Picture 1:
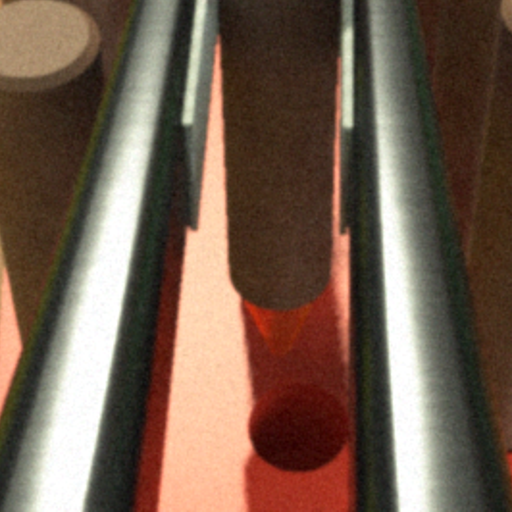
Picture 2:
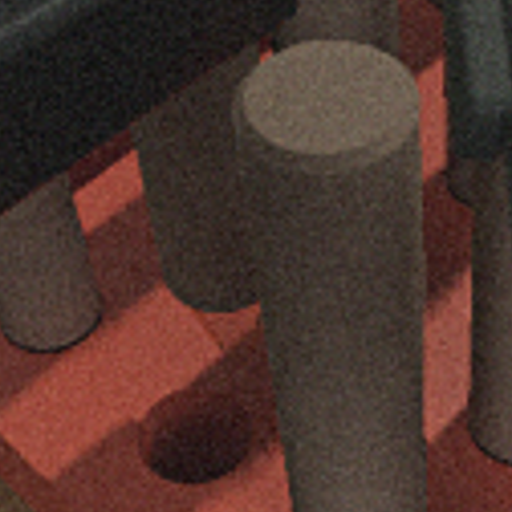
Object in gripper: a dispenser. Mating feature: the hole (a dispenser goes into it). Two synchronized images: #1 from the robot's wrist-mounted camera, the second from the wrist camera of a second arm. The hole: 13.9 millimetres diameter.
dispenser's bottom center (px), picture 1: (280, 349)
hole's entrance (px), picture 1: (298, 426)
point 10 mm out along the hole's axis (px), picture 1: (299, 384)
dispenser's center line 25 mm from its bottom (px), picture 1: (279, 234)
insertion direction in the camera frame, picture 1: [-0.03, 0.75, 0.66]
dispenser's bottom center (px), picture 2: (239, 358)
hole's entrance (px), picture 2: (194, 435)
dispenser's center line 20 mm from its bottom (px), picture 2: (221, 253)
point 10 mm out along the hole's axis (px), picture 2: (183, 388)
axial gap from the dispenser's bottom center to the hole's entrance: 4 mm
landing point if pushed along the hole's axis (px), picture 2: (243, 378)
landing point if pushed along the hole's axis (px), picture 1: (280, 367)
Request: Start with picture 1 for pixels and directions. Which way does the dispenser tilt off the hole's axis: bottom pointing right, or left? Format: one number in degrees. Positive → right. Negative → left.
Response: 0
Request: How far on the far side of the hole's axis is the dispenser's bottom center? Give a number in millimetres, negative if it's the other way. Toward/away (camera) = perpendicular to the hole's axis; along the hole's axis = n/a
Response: +9
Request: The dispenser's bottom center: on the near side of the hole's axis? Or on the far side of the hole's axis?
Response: far side
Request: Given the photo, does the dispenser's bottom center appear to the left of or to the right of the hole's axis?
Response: left
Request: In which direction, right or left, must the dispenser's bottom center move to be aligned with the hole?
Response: right
